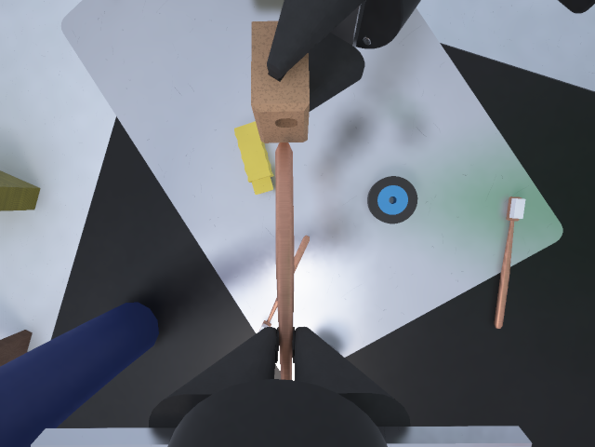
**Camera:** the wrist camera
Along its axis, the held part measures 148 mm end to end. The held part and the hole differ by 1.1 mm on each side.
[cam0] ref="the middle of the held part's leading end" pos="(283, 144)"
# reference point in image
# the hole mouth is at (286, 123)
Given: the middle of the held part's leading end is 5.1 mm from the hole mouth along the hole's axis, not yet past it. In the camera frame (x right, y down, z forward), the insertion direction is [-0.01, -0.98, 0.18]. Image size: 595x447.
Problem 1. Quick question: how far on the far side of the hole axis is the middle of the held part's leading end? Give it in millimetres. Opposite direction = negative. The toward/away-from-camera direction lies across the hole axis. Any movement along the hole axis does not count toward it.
11.4

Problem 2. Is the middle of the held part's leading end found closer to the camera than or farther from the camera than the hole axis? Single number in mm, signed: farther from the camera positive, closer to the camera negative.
11.4
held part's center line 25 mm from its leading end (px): (284, 193)
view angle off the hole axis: 62 degrees
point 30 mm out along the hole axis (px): (287, 185)
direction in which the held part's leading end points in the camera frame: [-0.01, -0.98, 0.18]
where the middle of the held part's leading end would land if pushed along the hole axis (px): (283, 134)
